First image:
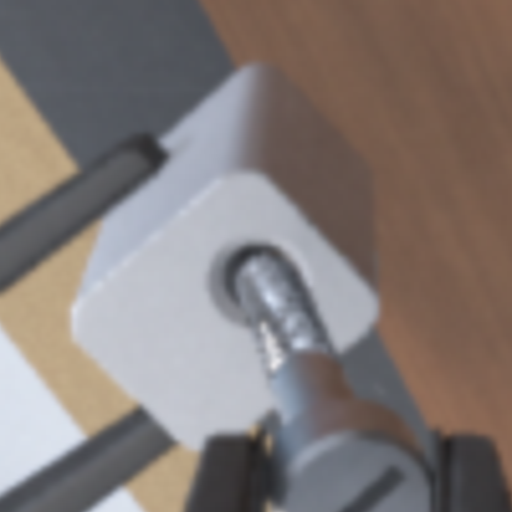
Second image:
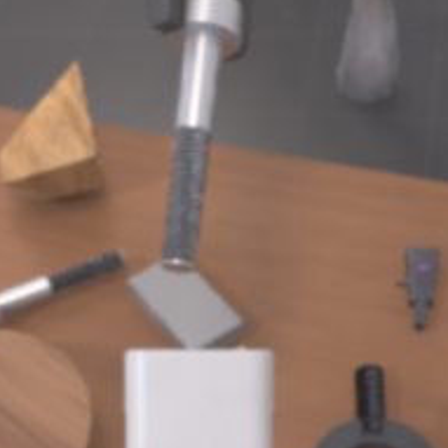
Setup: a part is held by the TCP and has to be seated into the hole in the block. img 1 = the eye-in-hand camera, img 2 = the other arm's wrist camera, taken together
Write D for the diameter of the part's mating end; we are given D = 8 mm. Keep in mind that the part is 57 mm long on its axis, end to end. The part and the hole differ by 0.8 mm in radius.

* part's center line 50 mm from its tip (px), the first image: (344, 475)
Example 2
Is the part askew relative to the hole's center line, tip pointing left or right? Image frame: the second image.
left
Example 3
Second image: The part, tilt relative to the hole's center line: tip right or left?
left
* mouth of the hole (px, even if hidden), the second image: (197, 356)
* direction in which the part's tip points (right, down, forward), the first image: [-0.20, -0.44, 0.87]
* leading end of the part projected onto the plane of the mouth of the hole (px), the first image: (275, 227)
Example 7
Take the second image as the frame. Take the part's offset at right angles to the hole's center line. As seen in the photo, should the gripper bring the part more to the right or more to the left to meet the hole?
It should bring it more to the right.
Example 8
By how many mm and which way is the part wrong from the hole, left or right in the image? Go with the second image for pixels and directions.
4.0 mm left
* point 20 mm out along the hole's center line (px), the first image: (251, 345)
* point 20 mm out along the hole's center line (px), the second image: (197, 258)
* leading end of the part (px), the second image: (177, 268)
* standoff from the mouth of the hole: 18.9 mm
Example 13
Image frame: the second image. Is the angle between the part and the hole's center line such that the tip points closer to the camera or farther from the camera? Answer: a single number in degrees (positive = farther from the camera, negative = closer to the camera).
-7.8
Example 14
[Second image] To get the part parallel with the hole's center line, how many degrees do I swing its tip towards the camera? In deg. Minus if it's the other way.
-7.8
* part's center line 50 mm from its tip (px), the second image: (204, 37)
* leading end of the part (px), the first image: (269, 283)
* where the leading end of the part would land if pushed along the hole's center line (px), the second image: (178, 358)
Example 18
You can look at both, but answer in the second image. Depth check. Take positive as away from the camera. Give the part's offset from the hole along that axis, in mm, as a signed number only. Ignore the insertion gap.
+6.7
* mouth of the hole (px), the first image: (259, 282)
